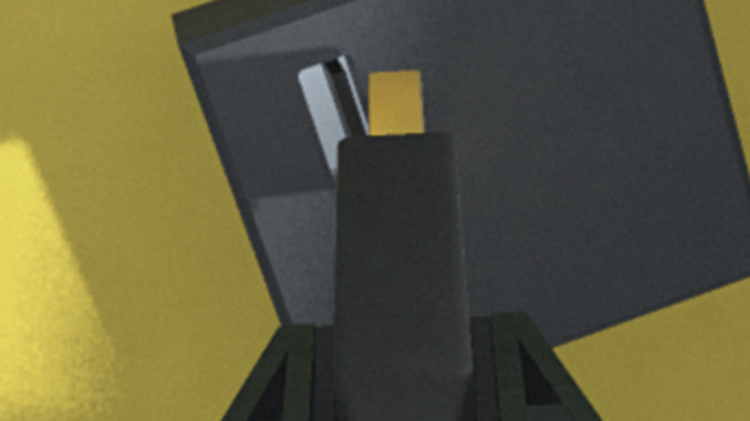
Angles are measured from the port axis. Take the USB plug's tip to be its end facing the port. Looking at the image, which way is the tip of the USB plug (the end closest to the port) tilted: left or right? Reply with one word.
right
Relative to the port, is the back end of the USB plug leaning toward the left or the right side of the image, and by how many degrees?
Toward the left side, 7 degrees
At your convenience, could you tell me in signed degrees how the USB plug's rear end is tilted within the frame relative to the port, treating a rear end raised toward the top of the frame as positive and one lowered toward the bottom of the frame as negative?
-19°
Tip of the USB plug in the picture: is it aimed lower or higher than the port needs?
higher
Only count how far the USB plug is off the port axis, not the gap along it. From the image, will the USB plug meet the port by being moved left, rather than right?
Yes
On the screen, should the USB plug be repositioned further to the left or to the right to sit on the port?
It should be repositioned further to the left.
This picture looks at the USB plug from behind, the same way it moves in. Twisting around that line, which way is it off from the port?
Clockwise.
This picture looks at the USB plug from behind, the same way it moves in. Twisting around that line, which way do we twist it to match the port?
Counterclockwise.
